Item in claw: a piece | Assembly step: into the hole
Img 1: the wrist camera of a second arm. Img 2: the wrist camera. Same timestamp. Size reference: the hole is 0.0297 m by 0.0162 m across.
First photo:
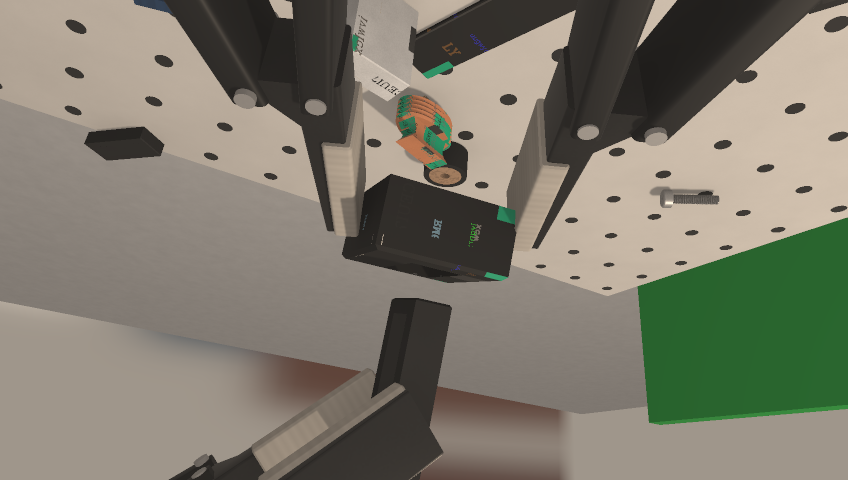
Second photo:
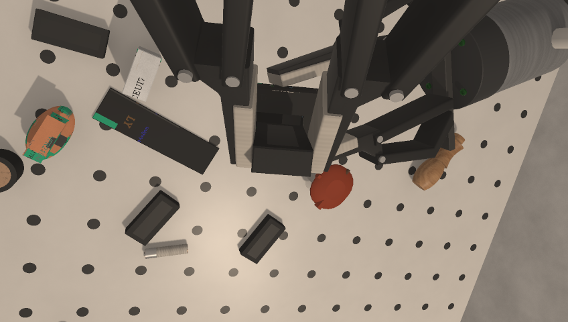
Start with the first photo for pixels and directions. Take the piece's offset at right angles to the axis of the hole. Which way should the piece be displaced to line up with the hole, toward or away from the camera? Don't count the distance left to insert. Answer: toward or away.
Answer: away

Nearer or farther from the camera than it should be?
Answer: nearer

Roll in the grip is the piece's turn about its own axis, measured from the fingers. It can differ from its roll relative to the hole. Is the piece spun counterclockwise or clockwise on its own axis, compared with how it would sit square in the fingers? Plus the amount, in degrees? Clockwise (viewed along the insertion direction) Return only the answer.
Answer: 0 degrees

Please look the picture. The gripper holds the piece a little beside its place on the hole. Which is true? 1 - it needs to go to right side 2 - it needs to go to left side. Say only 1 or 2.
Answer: 2

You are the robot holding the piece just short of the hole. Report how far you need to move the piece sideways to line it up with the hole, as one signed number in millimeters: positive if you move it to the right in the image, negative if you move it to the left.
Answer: -1.8 mm

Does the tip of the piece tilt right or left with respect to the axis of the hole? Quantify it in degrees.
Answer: 0 degrees

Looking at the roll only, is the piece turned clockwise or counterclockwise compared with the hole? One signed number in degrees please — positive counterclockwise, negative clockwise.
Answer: 0
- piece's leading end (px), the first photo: [420, 301]
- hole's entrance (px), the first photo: [421, 271]
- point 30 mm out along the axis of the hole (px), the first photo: [401, 366]
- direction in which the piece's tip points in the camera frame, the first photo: [0.19, -0.96, 0.18]
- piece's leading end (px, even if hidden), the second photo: [279, 133]
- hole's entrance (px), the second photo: [276, 127]
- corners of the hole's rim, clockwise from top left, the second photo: [251, 111], [303, 116], [300, 143], [249, 139]
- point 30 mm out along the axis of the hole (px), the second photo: [276, 139]
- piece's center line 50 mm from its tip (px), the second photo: [281, 158]
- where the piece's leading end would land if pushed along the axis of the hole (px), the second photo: [278, 130]
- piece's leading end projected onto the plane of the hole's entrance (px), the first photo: [426, 271]

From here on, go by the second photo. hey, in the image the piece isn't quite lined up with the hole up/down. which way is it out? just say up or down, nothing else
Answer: down

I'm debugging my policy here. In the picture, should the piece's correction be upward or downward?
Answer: Upward
